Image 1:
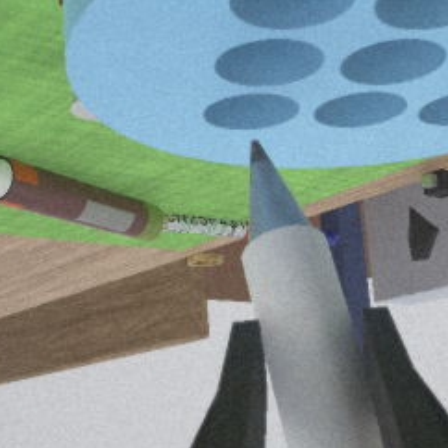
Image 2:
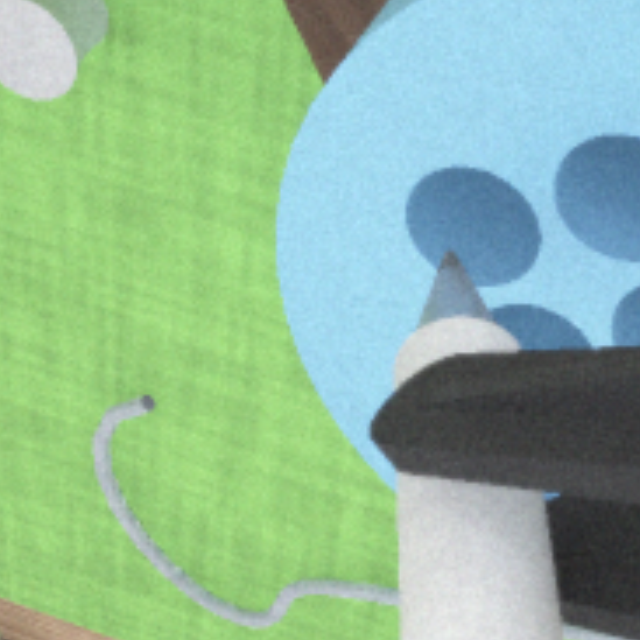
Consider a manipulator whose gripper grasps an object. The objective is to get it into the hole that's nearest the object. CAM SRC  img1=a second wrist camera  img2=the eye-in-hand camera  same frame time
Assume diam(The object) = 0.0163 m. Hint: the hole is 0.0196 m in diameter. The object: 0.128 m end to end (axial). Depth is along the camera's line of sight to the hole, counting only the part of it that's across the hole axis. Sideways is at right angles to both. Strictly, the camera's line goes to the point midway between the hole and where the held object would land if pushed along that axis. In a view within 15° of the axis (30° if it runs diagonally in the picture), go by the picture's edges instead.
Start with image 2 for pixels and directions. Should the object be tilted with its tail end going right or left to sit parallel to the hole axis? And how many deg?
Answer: left, 17°

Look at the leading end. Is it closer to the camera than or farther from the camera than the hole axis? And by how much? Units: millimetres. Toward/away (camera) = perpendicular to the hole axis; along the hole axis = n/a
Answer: farther, 1.5 mm

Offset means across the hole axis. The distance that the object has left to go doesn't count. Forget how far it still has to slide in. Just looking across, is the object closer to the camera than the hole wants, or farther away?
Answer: farther away

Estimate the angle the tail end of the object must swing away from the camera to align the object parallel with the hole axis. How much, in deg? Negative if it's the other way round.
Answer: 12

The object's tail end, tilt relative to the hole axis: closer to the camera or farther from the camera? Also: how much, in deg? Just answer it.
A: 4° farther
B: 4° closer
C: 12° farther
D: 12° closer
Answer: D

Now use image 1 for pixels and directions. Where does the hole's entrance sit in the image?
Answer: (251, 112)

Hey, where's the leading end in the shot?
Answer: (254, 142)

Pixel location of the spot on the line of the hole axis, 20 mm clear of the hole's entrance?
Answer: (260, 208)

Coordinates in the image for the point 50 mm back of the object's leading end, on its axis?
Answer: (314, 361)

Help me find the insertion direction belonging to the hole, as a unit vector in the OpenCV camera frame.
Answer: [-0.10, -0.98, 0.20]

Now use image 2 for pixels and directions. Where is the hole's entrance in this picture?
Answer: (472, 228)

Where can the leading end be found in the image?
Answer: (449, 255)

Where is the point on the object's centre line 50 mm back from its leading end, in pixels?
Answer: (470, 495)

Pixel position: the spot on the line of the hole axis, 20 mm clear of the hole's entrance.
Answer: (425, 313)

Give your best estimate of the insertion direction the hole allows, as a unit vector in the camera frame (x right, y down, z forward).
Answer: [0.29, -0.63, 0.72]

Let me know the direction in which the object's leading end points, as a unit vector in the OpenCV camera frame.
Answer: [-0.07, -0.60, 0.79]

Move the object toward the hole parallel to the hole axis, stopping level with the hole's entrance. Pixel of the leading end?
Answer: (462, 232)

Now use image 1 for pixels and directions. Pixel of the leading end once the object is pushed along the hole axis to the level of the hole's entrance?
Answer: (252, 115)
